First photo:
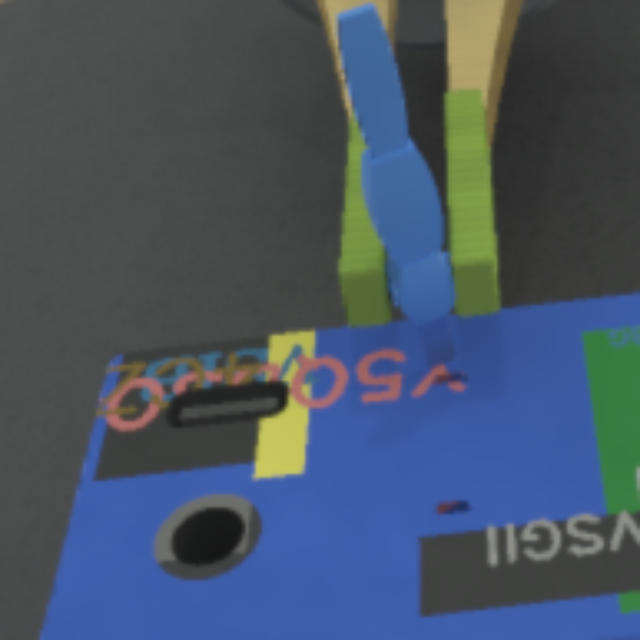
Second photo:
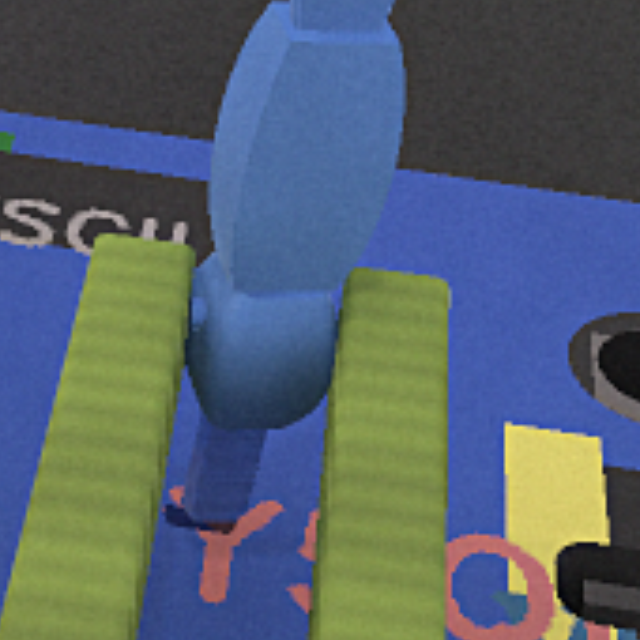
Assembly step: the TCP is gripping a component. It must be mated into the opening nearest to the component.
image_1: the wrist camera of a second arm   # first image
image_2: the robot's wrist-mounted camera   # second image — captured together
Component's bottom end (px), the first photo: x=441, y=362
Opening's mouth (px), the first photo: x=449, y=378
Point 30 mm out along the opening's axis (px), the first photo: x=421, y=195
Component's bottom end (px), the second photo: x=214, y=515
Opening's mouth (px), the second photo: x=200, y=519
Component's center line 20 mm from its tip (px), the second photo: x=279, y=248
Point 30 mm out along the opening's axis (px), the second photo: x=260, y=94
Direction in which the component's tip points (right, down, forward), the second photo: [-0.14, 0.82, 0.56]
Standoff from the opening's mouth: 1.7 mm
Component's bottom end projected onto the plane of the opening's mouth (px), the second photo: x=210, y=536
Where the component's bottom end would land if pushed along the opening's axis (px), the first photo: x=443, y=371
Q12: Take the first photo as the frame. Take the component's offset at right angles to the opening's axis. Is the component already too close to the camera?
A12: No
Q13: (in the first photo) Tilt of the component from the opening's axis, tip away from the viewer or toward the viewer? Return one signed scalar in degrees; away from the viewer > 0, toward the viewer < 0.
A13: -1
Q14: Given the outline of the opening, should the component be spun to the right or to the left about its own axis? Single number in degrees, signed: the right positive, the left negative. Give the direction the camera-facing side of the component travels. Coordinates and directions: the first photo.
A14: -20
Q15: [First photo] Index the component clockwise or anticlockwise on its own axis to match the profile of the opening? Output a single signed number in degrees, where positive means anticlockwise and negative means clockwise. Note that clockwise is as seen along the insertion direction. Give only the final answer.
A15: -20
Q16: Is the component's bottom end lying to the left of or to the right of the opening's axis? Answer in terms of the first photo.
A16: Left
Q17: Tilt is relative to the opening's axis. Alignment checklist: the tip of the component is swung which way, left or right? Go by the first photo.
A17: right
